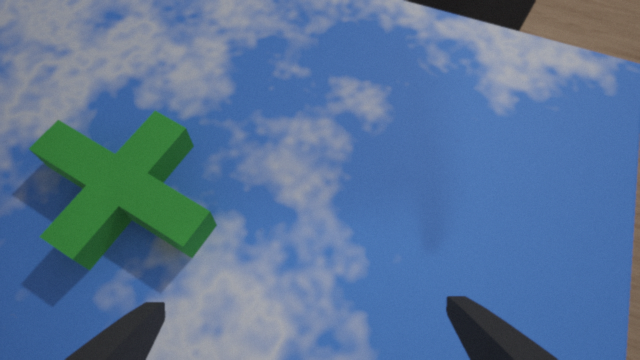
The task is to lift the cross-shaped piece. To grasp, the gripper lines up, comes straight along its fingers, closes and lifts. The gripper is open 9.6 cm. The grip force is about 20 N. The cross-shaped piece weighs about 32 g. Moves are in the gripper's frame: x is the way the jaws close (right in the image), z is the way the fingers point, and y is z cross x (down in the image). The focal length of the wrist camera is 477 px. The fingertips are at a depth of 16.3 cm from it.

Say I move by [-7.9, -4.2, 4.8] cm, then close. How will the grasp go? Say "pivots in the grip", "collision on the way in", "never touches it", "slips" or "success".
success
